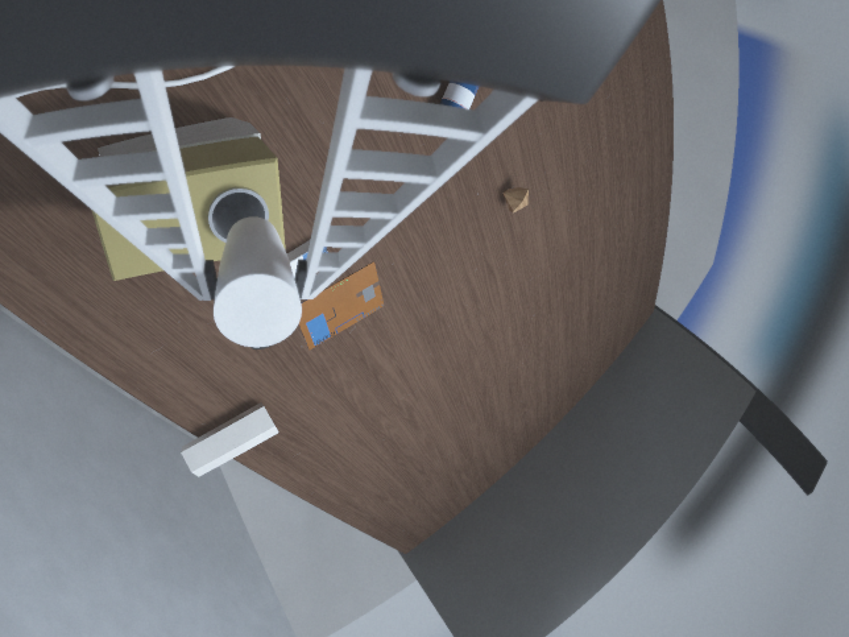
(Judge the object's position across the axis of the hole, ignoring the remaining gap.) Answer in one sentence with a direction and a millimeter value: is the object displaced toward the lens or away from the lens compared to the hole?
It is displaced 4 mm toward the lens.
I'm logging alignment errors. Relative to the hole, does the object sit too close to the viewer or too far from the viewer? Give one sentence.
It sits too close to the viewer.
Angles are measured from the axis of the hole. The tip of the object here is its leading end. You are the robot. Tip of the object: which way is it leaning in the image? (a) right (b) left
a
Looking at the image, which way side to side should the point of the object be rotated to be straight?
Left
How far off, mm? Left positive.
-2 mm
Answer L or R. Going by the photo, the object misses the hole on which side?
R
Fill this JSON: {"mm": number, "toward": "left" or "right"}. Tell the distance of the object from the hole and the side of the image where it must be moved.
{"mm": 2, "toward": "left"}
